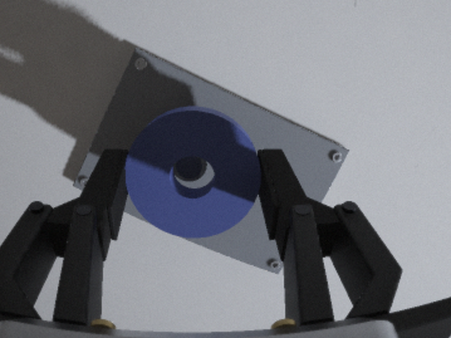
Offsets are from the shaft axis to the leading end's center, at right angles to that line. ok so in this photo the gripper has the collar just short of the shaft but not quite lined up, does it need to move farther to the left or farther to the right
farther to the left
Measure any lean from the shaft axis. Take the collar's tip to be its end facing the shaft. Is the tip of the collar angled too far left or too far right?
Too far right
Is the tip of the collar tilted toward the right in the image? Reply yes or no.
yes
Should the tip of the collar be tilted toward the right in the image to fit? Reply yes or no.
no
